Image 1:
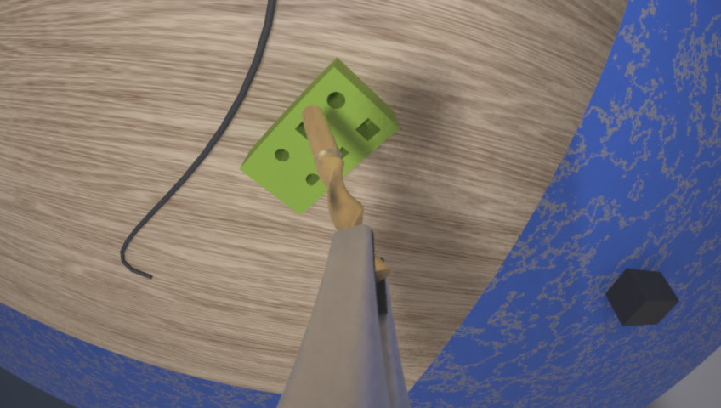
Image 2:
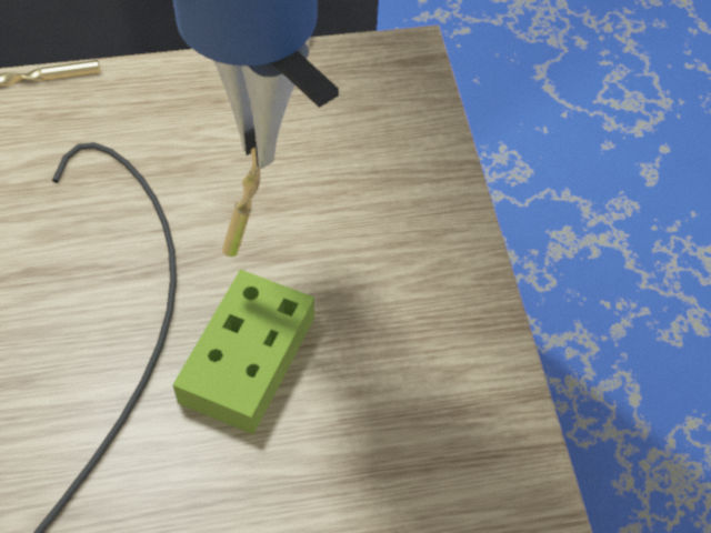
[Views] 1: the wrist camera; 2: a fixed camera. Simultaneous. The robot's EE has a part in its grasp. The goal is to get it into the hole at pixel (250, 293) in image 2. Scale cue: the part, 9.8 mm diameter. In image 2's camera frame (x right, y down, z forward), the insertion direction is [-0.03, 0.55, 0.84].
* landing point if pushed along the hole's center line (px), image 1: (321, 87)
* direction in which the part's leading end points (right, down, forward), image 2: [-0.27, 0.57, 0.77]
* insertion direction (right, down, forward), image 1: [0.00, -0.58, 0.81]
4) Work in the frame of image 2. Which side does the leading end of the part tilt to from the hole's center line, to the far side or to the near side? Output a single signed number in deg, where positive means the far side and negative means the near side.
-1
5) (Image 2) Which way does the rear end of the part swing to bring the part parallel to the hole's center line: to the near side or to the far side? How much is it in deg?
1° to the near side
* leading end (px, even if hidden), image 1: (312, 114)
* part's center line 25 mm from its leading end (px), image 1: (321, 139)
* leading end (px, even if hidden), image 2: (229, 251)
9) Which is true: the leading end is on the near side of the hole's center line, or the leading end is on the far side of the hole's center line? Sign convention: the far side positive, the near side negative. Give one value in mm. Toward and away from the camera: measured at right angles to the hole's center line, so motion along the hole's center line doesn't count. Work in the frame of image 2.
5.7
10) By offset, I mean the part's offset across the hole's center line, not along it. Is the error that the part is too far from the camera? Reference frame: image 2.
Yes
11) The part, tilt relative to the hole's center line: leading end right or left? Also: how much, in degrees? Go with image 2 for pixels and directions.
15° left
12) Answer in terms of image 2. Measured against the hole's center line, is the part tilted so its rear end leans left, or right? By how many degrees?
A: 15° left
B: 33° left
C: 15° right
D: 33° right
C
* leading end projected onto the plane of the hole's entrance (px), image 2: (234, 287)
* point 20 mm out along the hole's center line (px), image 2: (248, 275)
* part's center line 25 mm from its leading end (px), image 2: (237, 225)
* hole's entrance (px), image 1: (336, 100)
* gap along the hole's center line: 39.7 mm
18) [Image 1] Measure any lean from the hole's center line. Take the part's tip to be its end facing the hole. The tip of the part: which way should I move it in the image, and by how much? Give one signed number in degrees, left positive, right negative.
-15°
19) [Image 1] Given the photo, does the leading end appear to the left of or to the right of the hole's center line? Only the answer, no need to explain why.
left
